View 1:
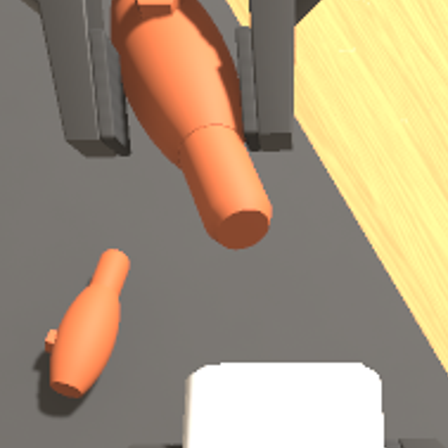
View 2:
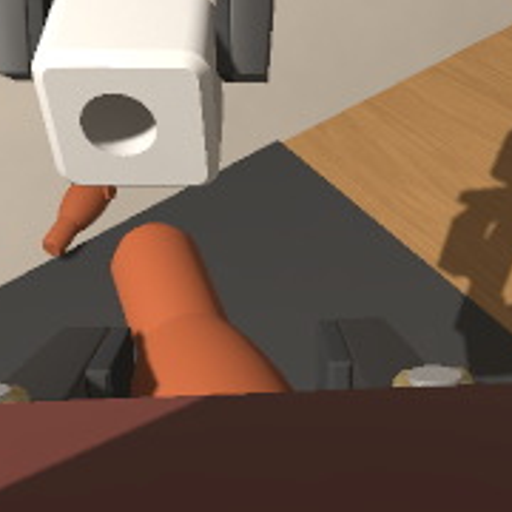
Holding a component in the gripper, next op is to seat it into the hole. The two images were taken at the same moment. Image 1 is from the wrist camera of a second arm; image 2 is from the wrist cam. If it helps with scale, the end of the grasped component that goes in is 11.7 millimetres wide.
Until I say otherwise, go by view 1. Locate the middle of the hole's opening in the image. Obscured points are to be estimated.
(296, 399)
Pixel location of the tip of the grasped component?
(243, 230)
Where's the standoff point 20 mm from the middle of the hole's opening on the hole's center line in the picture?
(295, 291)
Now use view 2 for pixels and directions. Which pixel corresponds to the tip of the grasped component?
(151, 249)
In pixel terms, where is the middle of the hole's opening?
(118, 125)
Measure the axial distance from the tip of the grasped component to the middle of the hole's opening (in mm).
30.7
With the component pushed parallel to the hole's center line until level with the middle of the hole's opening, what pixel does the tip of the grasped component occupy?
(170, 112)
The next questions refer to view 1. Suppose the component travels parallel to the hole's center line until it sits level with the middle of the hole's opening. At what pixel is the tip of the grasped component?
(239, 392)
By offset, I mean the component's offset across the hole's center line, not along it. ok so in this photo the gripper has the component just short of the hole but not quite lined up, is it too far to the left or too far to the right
too far to the left
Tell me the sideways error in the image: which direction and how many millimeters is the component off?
Left, 8.5 mm
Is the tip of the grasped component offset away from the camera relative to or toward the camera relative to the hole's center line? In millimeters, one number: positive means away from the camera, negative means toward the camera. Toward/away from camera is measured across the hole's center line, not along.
-1.9
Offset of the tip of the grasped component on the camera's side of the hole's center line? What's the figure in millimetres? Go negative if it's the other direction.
1.9
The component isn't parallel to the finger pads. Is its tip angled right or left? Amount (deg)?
16.7 deg right
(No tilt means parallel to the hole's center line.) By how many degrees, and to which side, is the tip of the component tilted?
19.0° to the right
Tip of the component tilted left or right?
Right
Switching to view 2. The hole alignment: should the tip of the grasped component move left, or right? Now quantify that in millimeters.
7.4 mm left
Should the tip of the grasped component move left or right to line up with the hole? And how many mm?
7.4 mm left
